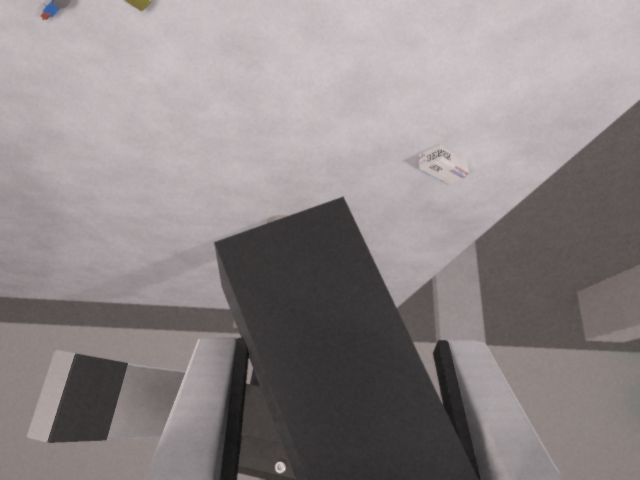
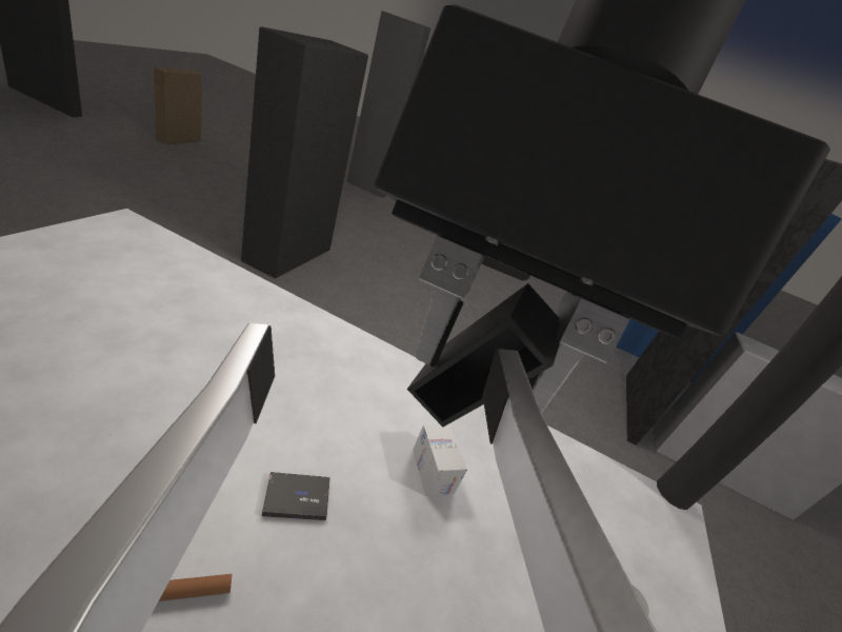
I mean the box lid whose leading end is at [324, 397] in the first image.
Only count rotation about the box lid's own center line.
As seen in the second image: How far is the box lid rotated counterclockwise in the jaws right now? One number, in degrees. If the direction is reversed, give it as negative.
-24

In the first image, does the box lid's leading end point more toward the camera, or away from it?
away

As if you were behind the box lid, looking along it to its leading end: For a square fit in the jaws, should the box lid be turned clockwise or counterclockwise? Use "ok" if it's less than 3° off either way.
clockwise
